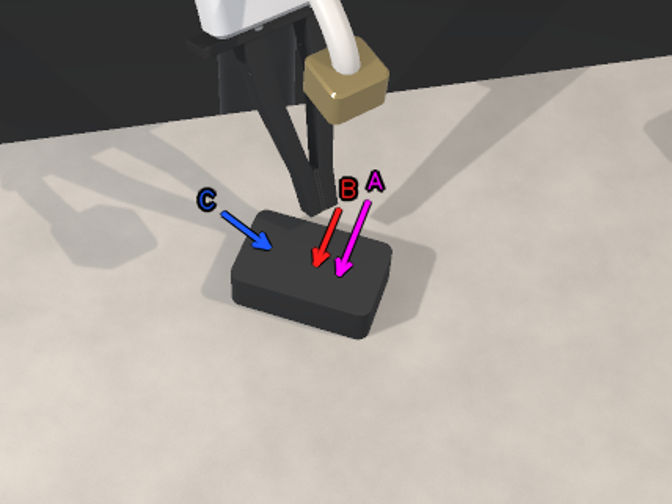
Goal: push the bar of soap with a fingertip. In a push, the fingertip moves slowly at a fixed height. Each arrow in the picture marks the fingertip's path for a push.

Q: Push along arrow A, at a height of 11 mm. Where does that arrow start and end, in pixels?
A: From [367, 202] to [339, 273]

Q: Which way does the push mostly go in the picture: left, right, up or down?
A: down

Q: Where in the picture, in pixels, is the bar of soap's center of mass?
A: [311, 273]

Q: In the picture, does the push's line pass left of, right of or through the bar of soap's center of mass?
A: Right of it

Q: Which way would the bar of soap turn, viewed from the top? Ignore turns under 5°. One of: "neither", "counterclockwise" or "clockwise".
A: clockwise
